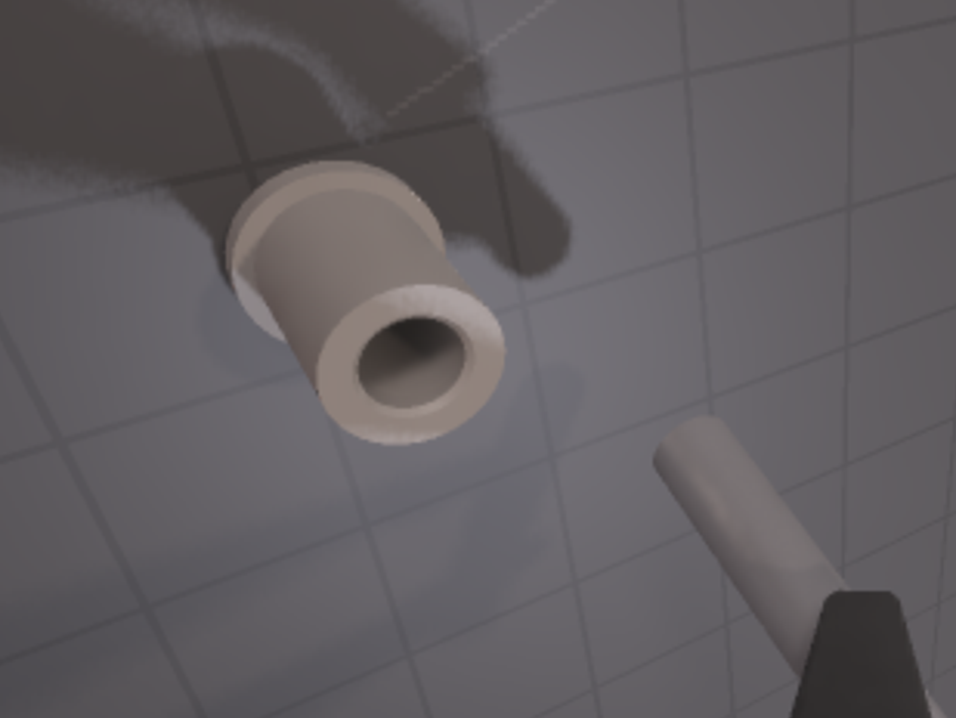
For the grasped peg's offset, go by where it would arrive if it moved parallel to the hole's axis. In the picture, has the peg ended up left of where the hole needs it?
No

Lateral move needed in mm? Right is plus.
-16.7 mm

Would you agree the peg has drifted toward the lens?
No

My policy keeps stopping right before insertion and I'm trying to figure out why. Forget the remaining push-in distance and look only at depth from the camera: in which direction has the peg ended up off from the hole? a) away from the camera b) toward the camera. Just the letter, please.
a

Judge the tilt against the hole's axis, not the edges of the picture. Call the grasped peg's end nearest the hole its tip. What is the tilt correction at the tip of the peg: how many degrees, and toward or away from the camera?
9° away from the camera

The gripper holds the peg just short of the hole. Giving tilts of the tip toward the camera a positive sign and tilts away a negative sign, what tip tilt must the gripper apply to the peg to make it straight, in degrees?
-9°

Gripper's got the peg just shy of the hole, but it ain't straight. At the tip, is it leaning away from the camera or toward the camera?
Toward
